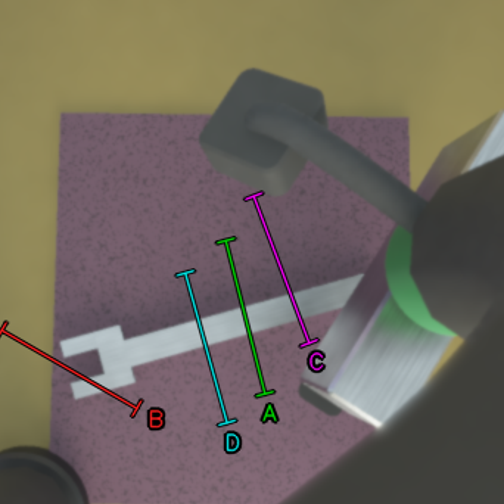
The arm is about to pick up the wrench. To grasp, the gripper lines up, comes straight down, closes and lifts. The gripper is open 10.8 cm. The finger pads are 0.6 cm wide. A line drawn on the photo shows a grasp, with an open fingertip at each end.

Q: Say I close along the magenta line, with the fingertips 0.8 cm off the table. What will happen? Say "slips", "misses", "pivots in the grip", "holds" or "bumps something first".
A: pivots in the grip
